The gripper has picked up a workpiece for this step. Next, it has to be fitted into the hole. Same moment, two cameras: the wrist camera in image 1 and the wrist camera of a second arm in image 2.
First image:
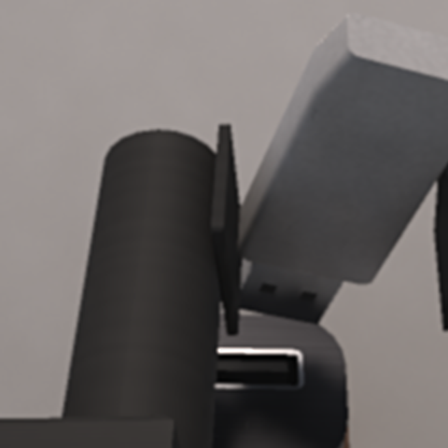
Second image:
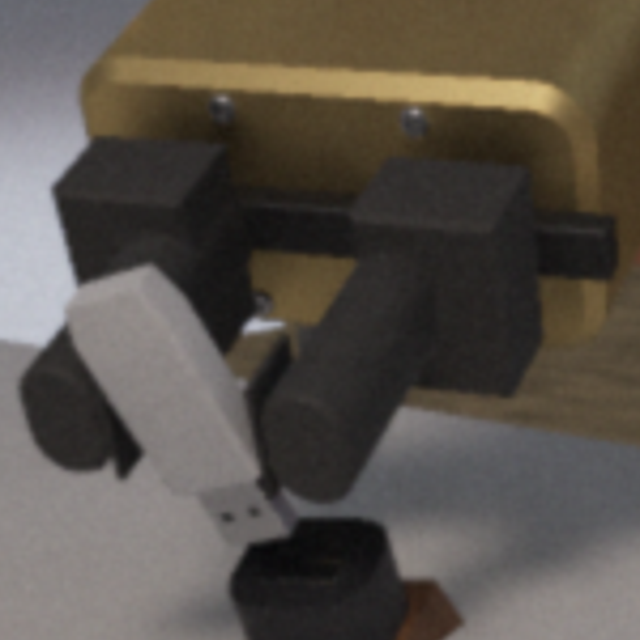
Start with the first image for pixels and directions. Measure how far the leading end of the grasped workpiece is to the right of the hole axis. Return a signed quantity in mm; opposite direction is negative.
1.9
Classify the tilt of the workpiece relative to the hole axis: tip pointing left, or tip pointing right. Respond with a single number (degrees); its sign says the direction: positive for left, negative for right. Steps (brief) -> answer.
Tip at (274, 303)
30 mm back along its center line: (356, 153)
If it were straight, that would be at (293, 146)
The difference has a component of 64.0 px right
At about 8.97 px/mm, that's 64.0 / 8.97 = 7.1 mm
Its rear end leans asin(7.1 / 30) = 14° that way, so its tip points left
Answer: 14
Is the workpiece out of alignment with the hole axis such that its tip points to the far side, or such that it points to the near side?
near side
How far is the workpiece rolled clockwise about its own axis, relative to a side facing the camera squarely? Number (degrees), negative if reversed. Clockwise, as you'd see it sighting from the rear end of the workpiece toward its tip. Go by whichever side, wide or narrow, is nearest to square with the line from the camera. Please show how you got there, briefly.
Across its tip, its midline runs from (230, 294) to (318, 311)
Square to the camera, that would run from (234, 280) to (315, 325)
So it's rolled about 22° counterclockwise
Answer: -22
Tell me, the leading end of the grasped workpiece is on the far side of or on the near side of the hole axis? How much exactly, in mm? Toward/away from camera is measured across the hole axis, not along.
far side, 3.5 mm
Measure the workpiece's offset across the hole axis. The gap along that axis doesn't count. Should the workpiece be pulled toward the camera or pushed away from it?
pulled
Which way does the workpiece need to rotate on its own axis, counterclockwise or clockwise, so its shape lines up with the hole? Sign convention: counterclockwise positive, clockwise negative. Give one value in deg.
2
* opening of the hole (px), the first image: (252, 368)
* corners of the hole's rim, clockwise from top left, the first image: (206, 351), (298, 353), (299, 386), (205, 384)
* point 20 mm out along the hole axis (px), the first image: (261, 280)
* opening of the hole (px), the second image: (302, 572)
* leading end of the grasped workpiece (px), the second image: (264, 533)
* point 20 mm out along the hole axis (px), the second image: (267, 472)
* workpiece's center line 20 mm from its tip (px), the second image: (200, 432)
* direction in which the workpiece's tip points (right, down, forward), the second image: [0.44, 0.69, 0.58]
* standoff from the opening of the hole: 10.6 mm
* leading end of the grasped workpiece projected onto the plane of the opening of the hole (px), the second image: (283, 585)
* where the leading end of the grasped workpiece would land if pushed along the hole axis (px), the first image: (269, 348)
